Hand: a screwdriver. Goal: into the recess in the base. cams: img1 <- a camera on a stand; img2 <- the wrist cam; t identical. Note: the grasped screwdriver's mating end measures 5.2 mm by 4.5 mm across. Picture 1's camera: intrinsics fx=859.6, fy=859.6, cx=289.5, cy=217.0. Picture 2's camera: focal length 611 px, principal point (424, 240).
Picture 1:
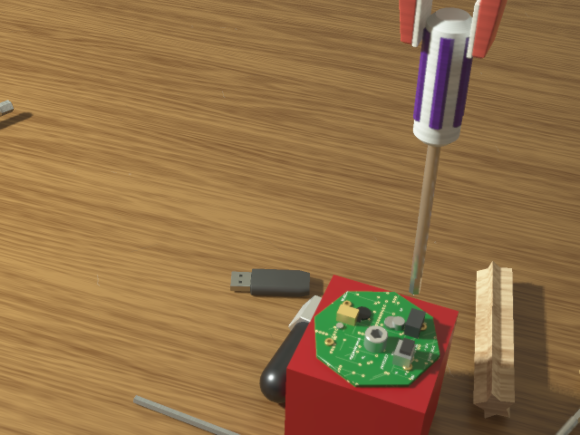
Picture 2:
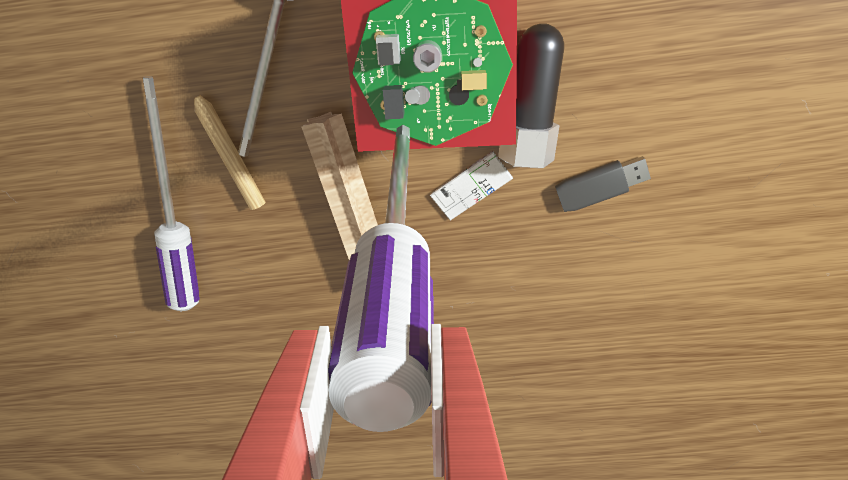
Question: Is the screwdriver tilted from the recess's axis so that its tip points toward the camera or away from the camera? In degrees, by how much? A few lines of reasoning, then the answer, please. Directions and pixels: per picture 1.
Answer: If it were straight, the screwdriver would be seen about 44° from end-on
It's seen about 48° from end-on
Its tail end leans 48 - 44 = 4° away from the camera, so its tip points toward the camera
=> 4° toward
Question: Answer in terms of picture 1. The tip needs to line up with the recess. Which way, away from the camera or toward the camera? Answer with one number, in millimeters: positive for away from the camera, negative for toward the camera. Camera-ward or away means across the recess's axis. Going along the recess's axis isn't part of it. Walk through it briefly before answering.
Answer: Tip at (414, 291), recess at (376, 333)
Gap along the axis ≈ 7.7 mm
Pushed straight in, it lands at (412, 303)
Its miss has a component of 35.8 px away from the camera
Scale that way ≈ 1.66 px/mm
Offset = 35.8 / 1.66 = 21.6 mm
=> -21.6
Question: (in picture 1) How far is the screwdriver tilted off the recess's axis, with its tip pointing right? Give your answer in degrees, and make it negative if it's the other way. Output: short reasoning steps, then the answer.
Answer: Tip at (414, 291)
50 mm back along its center line: (426, 202)
If it were straight, that would be at (429, 207)
The difference has a component of 3.1 px left
At about 2.46 px/mm, that's 3.1 / 2.46 = 1.3 mm
Its tail end leans asin(1.3 / 50) = 1° that way, so its tip points right
=> 1
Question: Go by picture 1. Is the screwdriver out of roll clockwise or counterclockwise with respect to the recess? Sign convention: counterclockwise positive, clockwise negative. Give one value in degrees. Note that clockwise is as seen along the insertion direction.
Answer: -2
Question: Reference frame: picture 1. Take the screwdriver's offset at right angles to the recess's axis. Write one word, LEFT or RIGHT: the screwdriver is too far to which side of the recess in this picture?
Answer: RIGHT
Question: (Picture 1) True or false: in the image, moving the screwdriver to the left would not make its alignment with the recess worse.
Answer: True
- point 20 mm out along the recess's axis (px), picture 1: (380, 302)
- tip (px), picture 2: (403, 131)
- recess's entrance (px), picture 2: (427, 58)
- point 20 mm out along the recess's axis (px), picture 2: (425, 70)
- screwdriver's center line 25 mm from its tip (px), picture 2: (400, 158)
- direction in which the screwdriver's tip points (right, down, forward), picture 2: [0.00, -0.51, 0.86]
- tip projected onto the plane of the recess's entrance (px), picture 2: (404, 124)
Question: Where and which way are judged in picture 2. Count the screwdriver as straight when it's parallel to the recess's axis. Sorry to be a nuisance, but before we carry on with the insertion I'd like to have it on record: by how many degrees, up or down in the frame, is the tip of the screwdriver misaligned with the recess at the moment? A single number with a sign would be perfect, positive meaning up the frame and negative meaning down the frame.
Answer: +3°
